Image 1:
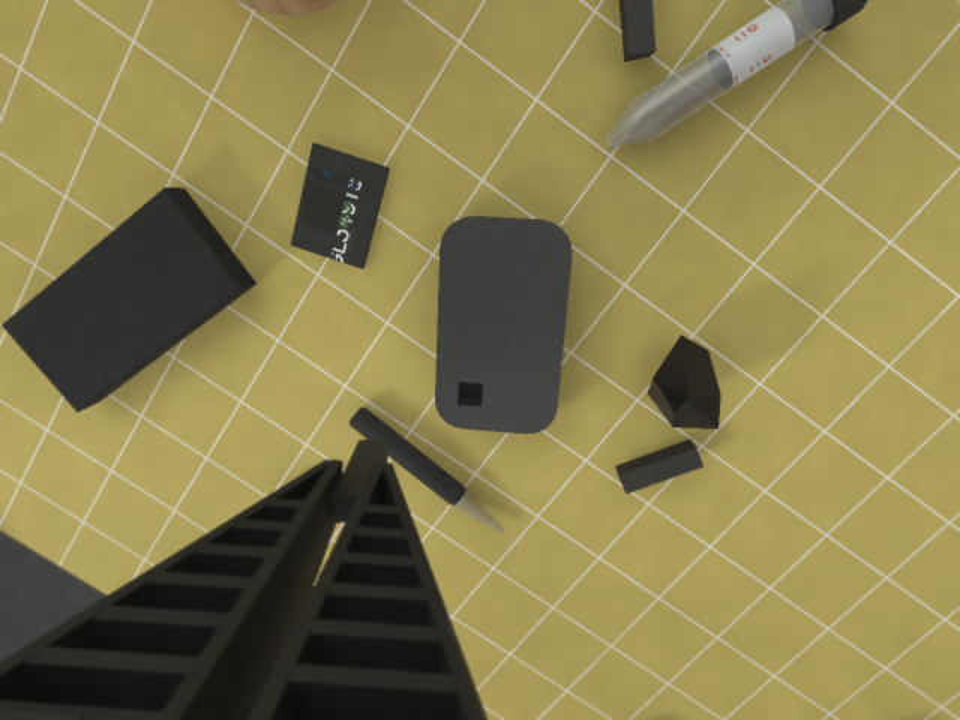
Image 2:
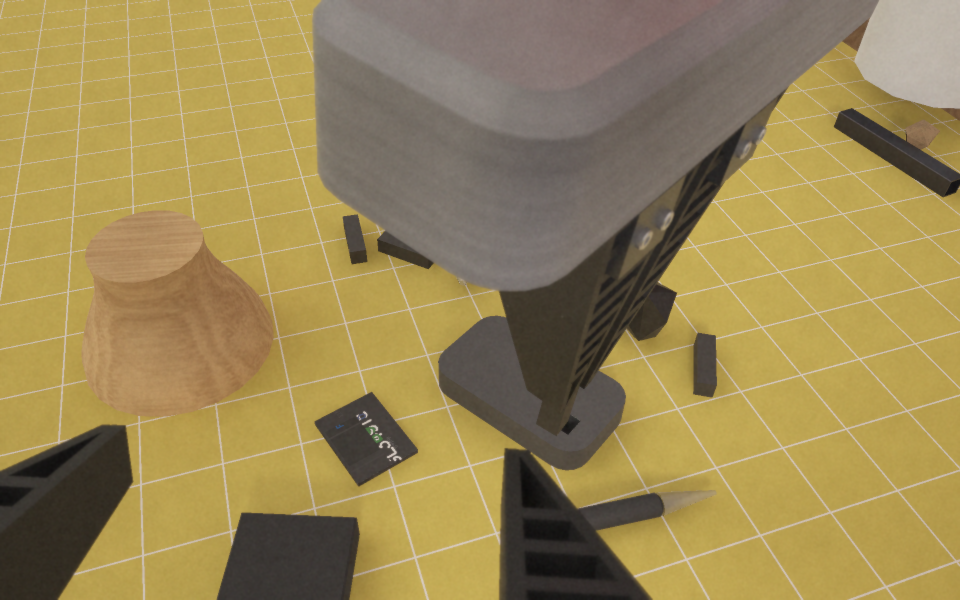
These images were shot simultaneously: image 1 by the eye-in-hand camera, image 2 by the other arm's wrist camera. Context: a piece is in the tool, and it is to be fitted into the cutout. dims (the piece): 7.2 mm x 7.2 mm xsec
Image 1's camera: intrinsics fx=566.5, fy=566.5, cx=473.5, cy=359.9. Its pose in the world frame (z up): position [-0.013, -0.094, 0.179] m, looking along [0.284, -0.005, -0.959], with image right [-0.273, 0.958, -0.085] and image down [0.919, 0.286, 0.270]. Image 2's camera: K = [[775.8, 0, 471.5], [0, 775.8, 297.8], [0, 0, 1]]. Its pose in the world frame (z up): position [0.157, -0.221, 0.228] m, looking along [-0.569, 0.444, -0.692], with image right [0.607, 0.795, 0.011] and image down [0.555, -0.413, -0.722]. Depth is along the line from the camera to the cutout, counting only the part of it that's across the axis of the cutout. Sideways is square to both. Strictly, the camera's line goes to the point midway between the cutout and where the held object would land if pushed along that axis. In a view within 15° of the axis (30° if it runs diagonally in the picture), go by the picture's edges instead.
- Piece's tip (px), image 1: [373, 451]
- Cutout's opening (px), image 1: [470, 394]
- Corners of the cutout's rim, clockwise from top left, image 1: [458, 382], [482, 383], [481, 406], [457, 405]
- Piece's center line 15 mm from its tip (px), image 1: [361, 482]
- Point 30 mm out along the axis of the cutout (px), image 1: [459, 431]
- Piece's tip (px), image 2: [552, 422]
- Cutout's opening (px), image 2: [565, 421]
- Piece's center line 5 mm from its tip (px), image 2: [555, 412]
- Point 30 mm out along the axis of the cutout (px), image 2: [574, 364]
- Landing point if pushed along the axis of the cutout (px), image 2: [544, 478]
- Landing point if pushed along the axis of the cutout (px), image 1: [397, 412]

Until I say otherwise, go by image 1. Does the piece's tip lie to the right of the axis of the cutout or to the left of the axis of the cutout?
Left

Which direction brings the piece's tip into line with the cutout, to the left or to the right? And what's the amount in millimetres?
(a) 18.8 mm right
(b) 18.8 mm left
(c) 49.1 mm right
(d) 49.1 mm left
a

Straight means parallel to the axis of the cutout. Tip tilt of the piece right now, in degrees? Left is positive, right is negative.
+4.4°

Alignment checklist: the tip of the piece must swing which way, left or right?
right

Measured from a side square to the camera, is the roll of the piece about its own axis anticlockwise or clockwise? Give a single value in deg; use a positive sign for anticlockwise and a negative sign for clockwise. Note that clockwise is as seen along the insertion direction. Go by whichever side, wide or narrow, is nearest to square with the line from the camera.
25.9

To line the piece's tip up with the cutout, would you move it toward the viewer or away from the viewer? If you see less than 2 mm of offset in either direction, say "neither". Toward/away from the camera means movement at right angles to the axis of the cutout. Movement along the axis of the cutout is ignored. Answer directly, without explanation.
Toward

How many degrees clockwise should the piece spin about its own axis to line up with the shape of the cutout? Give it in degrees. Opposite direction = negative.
5.6

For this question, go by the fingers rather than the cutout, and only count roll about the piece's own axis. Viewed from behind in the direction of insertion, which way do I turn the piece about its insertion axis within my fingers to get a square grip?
Clockwise

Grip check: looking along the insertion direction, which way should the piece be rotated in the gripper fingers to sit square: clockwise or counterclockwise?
Clockwise

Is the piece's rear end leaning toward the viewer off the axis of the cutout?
No

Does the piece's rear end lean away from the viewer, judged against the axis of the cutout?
Yes
